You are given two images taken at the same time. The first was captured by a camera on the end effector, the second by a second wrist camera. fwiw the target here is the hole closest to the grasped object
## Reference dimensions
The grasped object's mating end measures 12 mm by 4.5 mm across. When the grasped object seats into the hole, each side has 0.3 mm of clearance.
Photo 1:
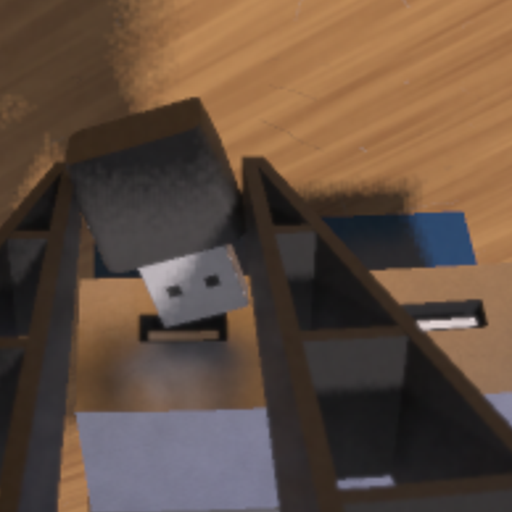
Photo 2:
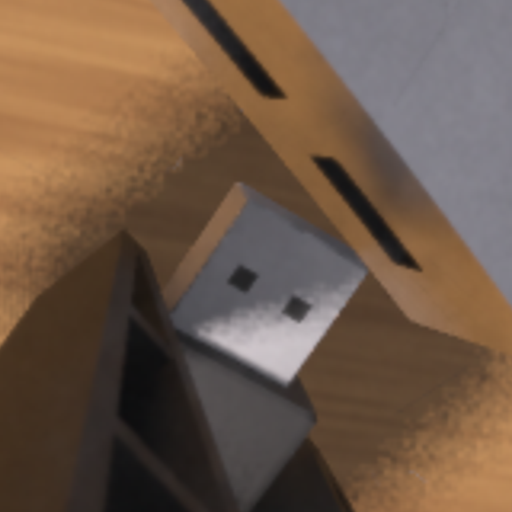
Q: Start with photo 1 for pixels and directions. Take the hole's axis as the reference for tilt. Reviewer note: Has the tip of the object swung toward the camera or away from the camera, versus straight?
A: The tip has swung 18.0° toward the camera.
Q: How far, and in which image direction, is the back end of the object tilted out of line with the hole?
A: 19.3° to the left
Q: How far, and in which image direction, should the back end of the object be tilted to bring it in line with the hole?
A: 19.3° to the right
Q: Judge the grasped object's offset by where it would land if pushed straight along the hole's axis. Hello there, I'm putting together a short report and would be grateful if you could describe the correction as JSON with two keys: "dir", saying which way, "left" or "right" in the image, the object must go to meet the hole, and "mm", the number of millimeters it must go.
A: {"dir": "left", "mm": 3.2}
